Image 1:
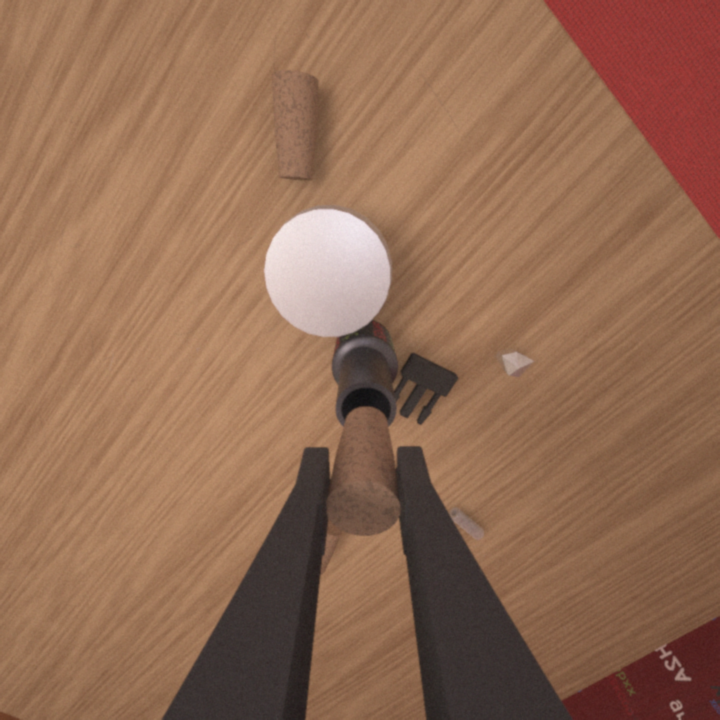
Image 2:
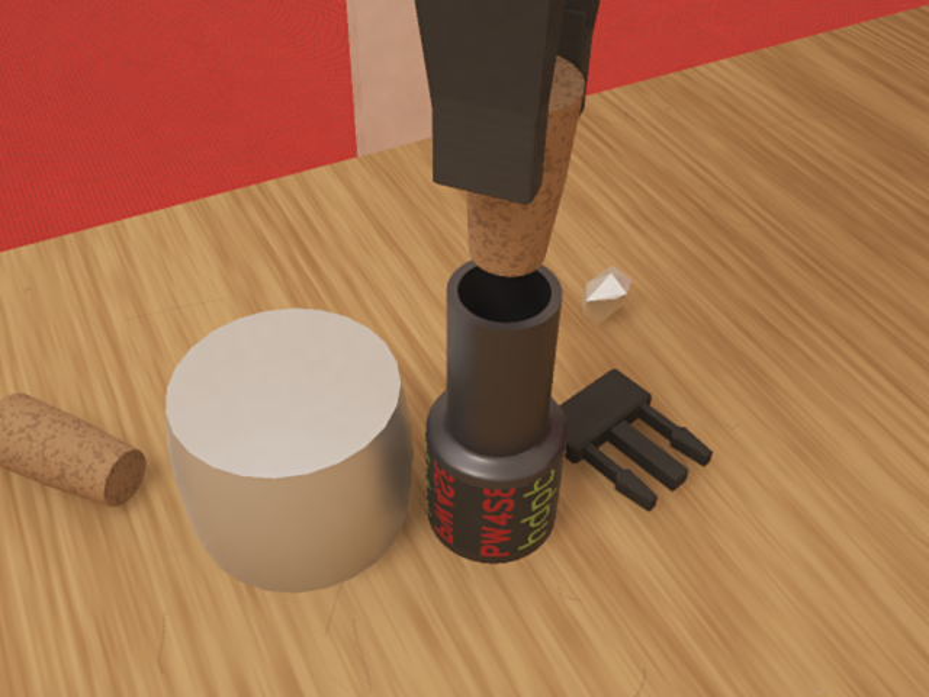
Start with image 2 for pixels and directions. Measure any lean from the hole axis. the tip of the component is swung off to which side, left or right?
left

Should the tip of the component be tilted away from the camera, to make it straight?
No

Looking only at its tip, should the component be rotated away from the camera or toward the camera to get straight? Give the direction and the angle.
Toward the camera, 3°

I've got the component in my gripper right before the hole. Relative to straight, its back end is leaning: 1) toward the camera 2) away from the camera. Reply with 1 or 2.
1
